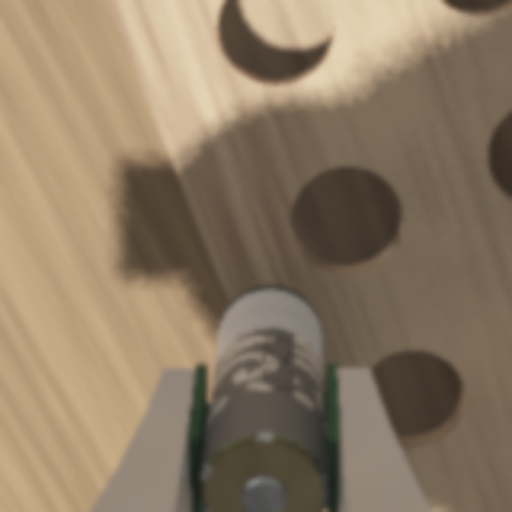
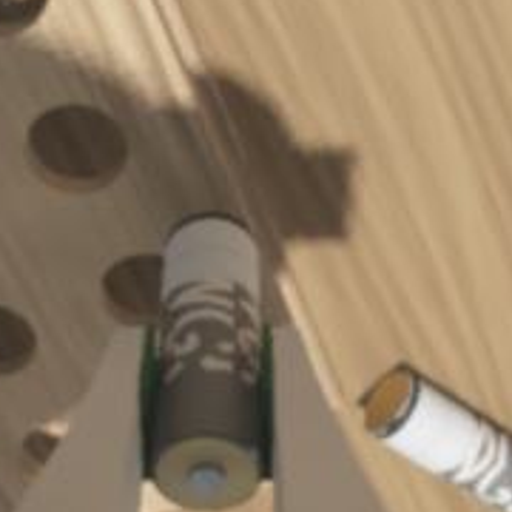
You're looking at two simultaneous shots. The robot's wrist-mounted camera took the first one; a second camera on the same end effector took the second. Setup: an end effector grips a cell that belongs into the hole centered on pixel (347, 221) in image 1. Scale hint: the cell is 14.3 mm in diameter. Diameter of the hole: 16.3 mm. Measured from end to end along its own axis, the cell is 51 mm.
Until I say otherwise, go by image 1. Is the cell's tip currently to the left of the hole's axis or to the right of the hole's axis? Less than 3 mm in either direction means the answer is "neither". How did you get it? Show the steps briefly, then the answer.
Tip at (270, 331), hole at (347, 221)
Gap along the axis ≈ 7.3 mm
Pushed straight in, it lands at (271, 314)
Its miss has a component of 79.2 px to the left
Scale that way ≈ 6.92 px/mm
Offset = 79.2 / 6.92 = 11.4 mm
Answer: Left
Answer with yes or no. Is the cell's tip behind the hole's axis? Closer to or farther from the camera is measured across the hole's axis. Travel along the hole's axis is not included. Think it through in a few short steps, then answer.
Image 1: tip at (270, 331), hole at (347, 221)
Image 2: tip at (211, 248), hole at (147, 293)
Let g be the gap along the axis, d the offset away from image 1's camera, and s the offset to the right in image 1
s ≈ -11.5 mm
In image 1 it looks 14.1 mm out along the axis: 0.28 g + 0.95 d + 0.09 s = 14.1
In image 2 it looks -7.9 mm out along the axis: 0.6 g - 0.79 d + 0.12 s = -7.9
Solving: g = 7.3 mm, d = 13.8 mm
Answer: Yes
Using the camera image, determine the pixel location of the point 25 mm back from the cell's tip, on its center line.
(267, 402)
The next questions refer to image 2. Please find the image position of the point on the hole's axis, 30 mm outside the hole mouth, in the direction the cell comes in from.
(137, 413)
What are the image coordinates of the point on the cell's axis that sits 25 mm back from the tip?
(209, 349)
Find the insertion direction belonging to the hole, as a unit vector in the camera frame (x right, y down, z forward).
[0.00, -0.65, 0.76]
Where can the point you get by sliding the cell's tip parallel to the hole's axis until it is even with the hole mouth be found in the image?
(212, 223)
